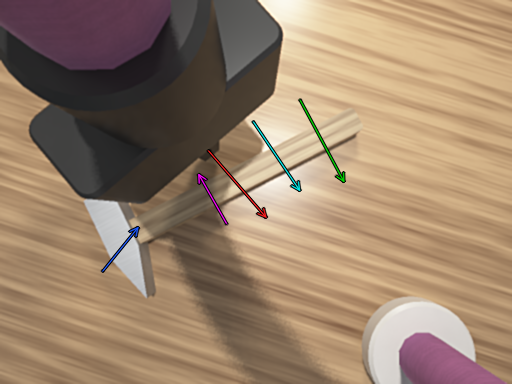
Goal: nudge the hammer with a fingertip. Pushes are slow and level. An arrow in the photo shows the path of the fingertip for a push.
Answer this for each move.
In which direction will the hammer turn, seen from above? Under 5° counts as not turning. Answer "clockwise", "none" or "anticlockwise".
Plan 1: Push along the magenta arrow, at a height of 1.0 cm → anticlockwise
